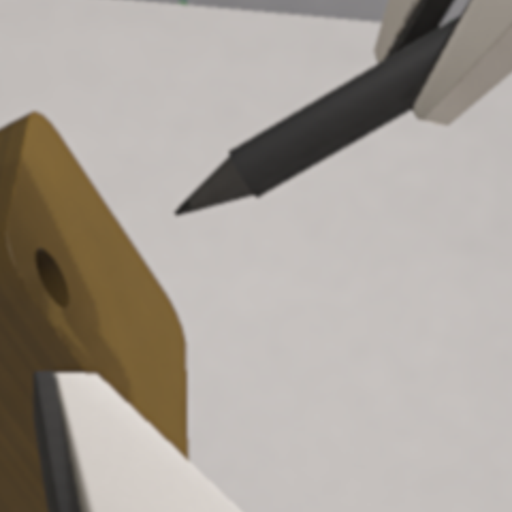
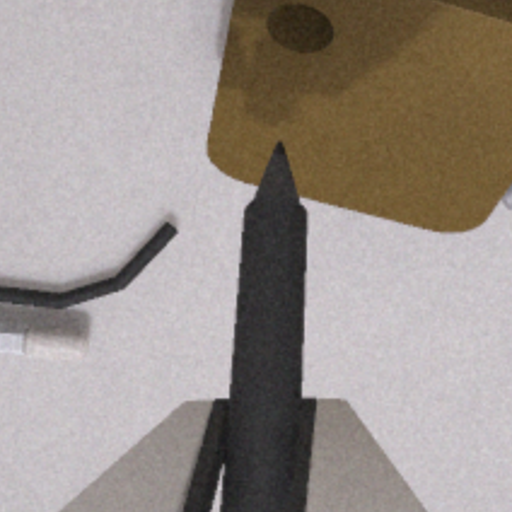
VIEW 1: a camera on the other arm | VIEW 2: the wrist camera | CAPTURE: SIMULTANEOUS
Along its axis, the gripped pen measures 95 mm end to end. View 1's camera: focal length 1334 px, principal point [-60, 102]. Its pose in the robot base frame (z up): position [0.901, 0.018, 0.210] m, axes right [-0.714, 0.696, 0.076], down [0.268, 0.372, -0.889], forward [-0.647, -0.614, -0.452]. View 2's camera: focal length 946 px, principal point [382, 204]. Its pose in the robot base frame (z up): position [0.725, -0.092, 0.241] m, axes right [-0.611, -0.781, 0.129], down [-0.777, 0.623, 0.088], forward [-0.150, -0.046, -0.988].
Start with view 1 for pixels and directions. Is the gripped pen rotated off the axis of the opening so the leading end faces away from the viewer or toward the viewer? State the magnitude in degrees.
toward, 6°
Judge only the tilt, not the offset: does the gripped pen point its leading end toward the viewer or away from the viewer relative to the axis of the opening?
toward
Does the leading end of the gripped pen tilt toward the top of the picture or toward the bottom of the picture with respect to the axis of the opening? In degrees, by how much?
down, 5°
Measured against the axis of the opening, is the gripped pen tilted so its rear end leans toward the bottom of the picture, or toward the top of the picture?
up
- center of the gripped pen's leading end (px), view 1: [174, 214]
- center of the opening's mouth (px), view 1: [52, 277]
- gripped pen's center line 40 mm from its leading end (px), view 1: [373, 98]
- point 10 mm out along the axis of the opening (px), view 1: [98, 256]
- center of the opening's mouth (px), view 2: [300, 28]
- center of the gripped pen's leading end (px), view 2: [279, 142]
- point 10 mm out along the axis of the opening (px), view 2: [290, 70]
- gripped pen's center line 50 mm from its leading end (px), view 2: [263, 439]
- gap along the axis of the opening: 26.3 mm
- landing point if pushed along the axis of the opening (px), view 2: [307, 28]
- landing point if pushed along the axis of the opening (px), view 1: [50, 271]
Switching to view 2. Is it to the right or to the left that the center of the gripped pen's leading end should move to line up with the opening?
left
